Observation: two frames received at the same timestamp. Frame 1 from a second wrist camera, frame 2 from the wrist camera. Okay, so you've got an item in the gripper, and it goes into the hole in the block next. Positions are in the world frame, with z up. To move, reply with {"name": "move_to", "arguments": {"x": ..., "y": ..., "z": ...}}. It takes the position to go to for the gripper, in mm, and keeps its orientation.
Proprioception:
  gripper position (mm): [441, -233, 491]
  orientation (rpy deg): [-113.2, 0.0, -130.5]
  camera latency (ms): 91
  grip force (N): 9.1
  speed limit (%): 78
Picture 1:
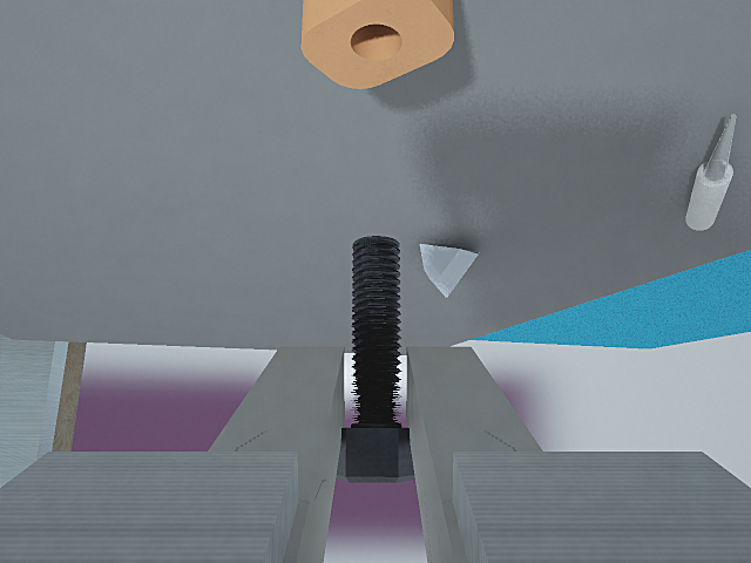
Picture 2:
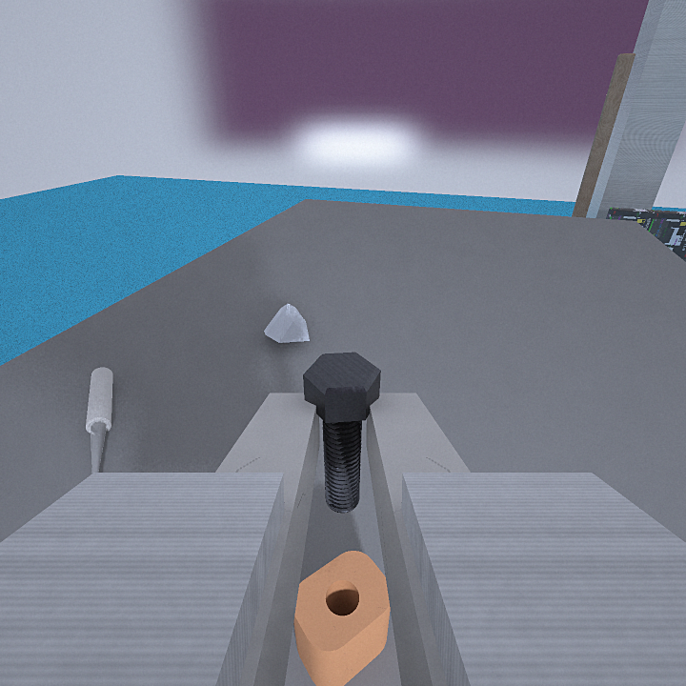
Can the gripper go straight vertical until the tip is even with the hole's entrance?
{"name": "move_to", "arguments": {"x": 441, "y": -233, "z": 446}}

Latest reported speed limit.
78%

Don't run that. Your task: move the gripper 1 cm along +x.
{"name": "move_to", "arguments": {"x": 451, "y": -233, "z": 491}}
